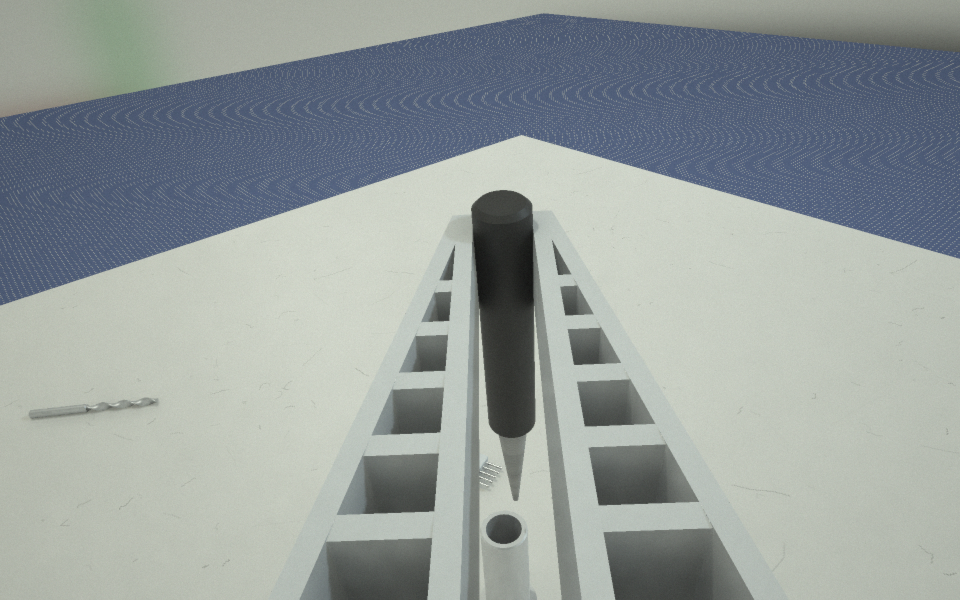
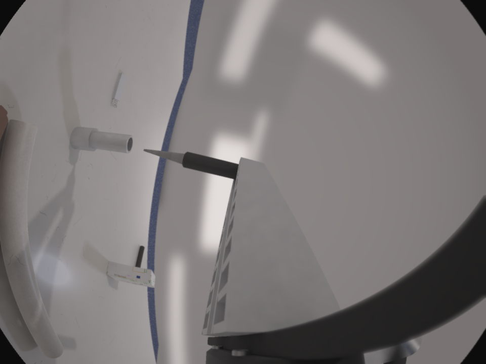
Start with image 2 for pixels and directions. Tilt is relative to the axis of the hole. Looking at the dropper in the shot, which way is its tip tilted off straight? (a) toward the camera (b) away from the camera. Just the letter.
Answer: b
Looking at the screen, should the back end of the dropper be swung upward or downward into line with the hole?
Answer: upward
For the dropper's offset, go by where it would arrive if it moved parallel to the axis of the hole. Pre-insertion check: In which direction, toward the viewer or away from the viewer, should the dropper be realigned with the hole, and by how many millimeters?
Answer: Toward the viewer, 2.5 mm
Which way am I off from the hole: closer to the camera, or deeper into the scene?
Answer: Deeper into the scene.
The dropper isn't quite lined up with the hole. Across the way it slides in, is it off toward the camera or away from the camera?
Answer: away
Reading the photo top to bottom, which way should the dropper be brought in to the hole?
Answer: Toward the top
